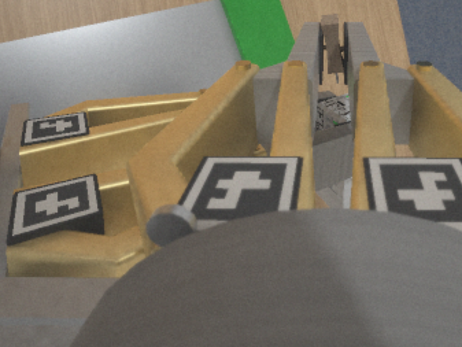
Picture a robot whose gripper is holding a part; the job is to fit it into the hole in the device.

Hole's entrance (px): (340, 103)
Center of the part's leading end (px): (337, 80)
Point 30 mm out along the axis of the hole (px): (341, 42)
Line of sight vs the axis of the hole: 62 deg
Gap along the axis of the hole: 11.3 mm
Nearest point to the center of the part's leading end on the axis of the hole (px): (341, 81)
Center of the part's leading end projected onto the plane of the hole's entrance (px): (337, 103)
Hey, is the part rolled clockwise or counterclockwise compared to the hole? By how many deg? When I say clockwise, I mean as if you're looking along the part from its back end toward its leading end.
Unclear from this view: probably between 91 deg clockwise and 29 deg clockwise. A closer look or another angle would help.
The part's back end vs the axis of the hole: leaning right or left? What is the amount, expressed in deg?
Left, 7 deg
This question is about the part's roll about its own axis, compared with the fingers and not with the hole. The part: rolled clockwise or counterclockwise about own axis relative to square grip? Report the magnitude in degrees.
Can't tell exactly from this view: probably between 38 deg clockwise and 25 deg counterclockwise. I'd look again from closer, or from another side.
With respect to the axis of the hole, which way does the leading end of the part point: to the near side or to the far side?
Far side
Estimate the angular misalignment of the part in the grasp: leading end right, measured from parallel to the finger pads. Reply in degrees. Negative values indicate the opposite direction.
7
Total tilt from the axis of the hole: 9 deg
